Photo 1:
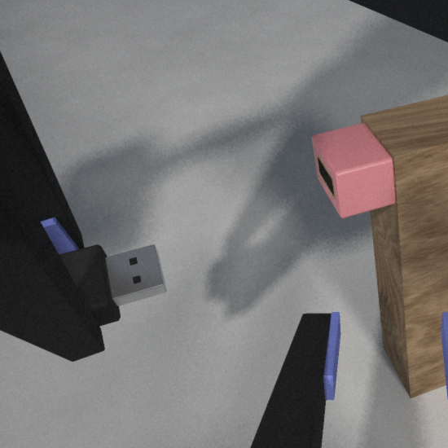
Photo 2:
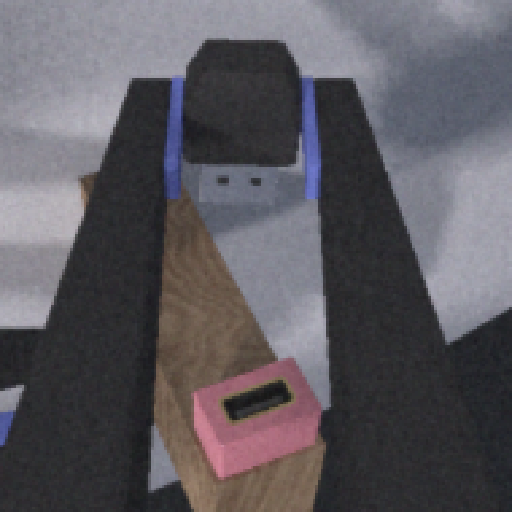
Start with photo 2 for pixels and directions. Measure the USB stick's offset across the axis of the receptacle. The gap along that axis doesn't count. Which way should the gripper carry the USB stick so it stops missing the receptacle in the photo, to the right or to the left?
It should carry it to the right.

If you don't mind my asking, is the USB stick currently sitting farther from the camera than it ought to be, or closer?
farther

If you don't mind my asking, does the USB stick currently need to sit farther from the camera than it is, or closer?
closer

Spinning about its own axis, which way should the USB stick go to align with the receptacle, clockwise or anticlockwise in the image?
It should go anticlockwise.
